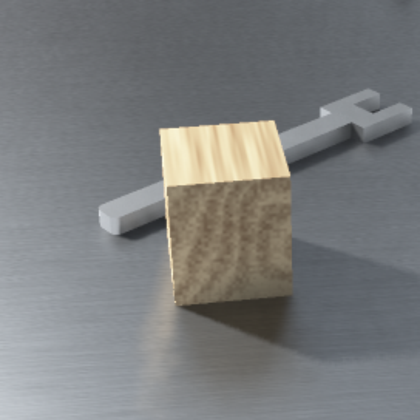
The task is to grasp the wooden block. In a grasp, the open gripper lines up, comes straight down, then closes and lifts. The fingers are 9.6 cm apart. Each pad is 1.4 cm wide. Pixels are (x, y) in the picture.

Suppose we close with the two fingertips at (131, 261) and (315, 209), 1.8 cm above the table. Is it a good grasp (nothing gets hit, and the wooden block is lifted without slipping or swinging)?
Yes
